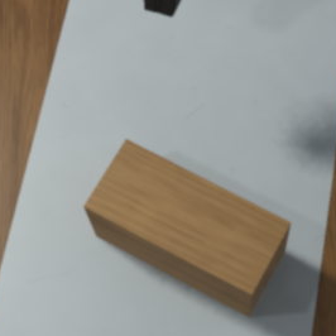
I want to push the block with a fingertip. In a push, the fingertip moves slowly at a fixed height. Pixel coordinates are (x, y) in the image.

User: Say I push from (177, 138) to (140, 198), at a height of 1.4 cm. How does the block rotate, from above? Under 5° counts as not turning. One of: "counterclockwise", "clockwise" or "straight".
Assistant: counterclockwise
